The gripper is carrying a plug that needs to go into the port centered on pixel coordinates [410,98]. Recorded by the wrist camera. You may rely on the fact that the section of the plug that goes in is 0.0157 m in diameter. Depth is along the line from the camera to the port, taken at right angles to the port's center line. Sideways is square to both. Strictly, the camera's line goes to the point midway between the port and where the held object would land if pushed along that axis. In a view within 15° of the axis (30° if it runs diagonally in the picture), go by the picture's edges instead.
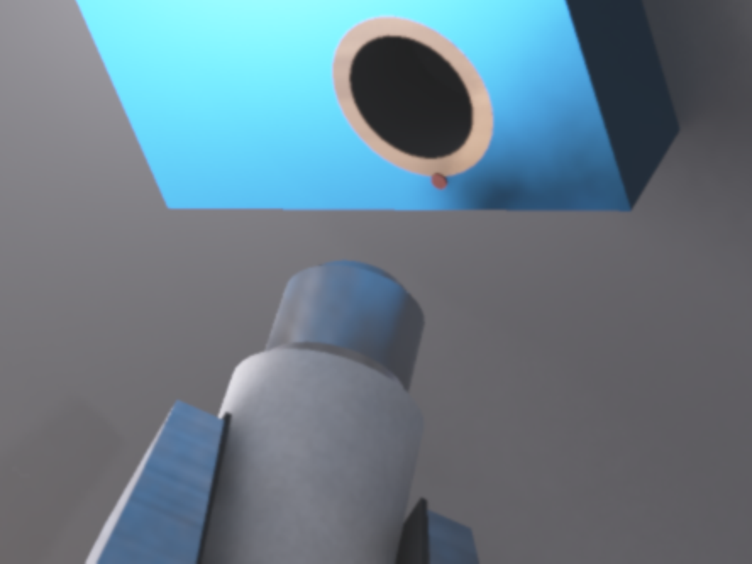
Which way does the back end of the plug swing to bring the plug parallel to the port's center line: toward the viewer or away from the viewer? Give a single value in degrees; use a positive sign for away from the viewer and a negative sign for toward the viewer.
-2.7
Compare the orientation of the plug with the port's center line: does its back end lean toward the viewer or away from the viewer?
away
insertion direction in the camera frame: [0.48, -0.41, 0.78]
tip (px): (359, 290)
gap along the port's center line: 0.013 m
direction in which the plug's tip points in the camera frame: [0.20, -0.65, 0.74]
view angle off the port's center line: 43.8 degrees
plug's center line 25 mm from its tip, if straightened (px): (224, 453)
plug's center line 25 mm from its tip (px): (297, 510)
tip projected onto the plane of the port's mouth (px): (415, 223)
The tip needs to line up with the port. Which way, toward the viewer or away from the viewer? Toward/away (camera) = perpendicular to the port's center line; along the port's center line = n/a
toward
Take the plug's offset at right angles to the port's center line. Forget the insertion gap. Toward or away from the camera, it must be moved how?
Toward the camera
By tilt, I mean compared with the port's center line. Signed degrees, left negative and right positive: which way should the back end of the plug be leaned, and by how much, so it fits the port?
-20.7°
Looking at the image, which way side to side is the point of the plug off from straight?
Left
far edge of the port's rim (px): (378, 136)
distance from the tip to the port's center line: 0.018 m
